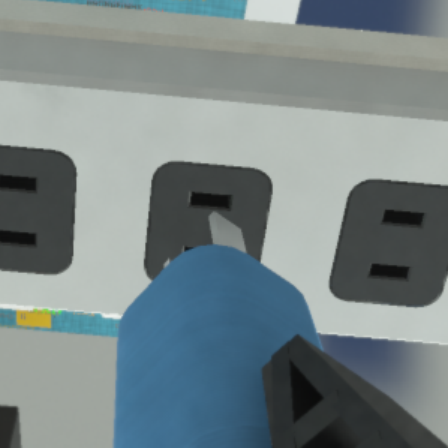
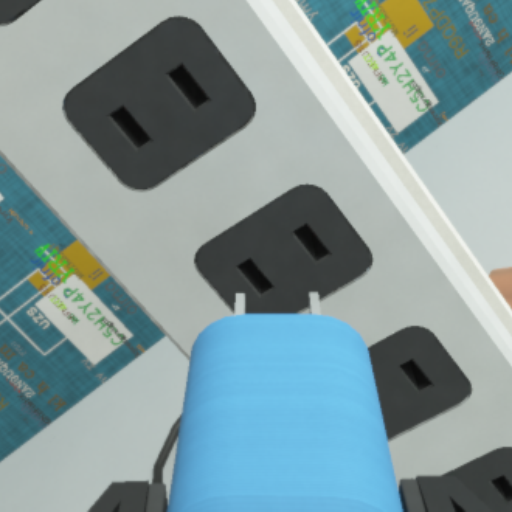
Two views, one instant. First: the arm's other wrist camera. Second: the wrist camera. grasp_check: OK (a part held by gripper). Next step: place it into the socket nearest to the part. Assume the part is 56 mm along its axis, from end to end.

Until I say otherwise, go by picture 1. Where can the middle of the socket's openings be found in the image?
(206, 228)
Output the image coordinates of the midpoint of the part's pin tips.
(201, 245)
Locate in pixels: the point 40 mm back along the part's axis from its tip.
(228, 428)
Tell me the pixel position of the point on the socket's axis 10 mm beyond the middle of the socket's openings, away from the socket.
(208, 260)
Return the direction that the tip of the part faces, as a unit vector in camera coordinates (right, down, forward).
[-0.03, -0.38, 0.93]
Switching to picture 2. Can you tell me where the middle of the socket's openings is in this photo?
(283, 261)
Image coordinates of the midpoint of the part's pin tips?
(277, 307)
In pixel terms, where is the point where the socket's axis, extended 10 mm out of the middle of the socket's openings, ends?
(286, 292)
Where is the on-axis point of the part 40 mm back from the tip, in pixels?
(282, 489)
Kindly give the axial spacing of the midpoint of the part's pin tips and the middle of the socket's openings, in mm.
10.1 mm
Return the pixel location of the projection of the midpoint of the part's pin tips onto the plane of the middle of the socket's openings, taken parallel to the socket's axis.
(274, 275)
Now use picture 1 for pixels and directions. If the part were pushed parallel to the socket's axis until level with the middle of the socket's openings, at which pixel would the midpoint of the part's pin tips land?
(200, 214)
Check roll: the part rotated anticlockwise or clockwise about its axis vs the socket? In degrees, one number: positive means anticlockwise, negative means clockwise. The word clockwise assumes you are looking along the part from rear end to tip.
-34
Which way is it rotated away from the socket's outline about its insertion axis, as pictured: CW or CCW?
CW
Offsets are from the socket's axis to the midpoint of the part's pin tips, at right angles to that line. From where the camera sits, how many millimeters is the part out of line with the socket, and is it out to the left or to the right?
1.0 mm, to the left
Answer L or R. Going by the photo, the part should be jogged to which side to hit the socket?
R
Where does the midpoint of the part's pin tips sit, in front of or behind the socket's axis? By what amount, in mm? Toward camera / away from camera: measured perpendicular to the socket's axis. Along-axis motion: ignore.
in front, 3.3 mm
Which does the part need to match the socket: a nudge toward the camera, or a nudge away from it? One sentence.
It needs a nudge away from the camera.
